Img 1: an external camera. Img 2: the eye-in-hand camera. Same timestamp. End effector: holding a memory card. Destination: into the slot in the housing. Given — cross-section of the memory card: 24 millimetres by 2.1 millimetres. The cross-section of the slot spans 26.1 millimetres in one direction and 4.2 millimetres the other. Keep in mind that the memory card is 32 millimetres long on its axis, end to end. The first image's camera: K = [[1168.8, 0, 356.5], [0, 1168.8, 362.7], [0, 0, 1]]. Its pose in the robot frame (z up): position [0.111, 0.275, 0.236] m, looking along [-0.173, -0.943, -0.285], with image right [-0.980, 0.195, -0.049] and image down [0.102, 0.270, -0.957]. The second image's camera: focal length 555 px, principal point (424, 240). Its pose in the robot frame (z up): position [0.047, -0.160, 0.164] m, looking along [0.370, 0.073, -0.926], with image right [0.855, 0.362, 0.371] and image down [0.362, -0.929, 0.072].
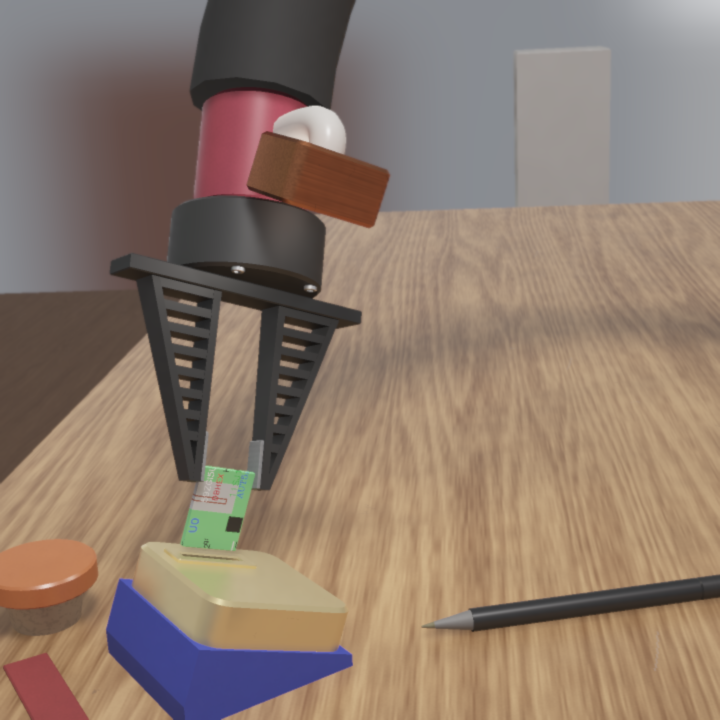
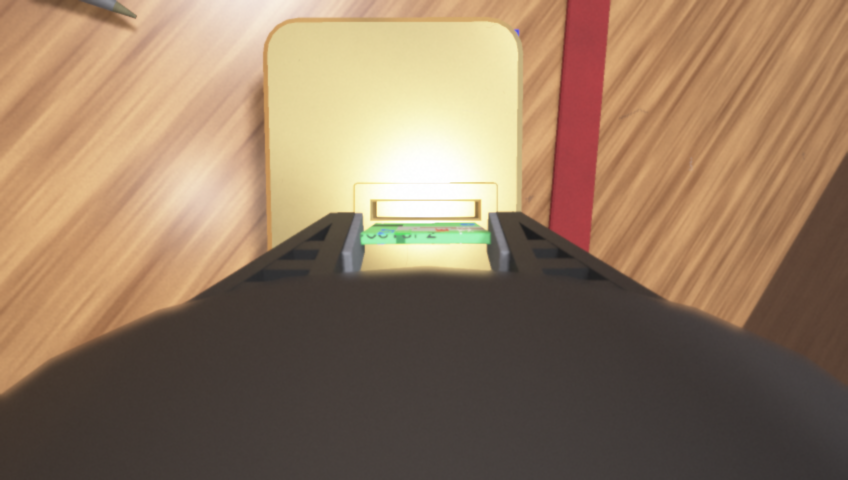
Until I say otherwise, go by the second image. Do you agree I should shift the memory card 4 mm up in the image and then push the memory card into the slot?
Yes. It's already straight, so go ahead.
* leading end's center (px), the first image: (208, 548)
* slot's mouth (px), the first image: (211, 556)
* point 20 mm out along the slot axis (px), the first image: (224, 507)
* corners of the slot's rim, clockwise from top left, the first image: (179, 552), (237, 557), (242, 560), (184, 555)
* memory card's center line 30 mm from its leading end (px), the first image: (226, 474)
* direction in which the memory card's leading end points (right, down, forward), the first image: [-0.25, 0.97, 0.05]
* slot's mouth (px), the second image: (425, 210)
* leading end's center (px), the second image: (425, 226)
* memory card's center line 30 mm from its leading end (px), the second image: (425, 237)
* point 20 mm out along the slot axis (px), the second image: (425, 212)
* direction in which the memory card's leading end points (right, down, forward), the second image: [0.00, -0.09, 1.00]
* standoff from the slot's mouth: 2 mm
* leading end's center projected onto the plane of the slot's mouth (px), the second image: (425, 226)
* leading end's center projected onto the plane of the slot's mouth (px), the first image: (206, 552)
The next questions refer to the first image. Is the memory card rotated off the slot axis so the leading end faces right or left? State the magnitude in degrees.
right, 1 deg
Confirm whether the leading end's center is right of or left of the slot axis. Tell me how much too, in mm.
left, 2 mm
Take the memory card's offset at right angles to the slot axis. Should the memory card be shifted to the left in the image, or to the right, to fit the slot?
It should be shifted to the right.
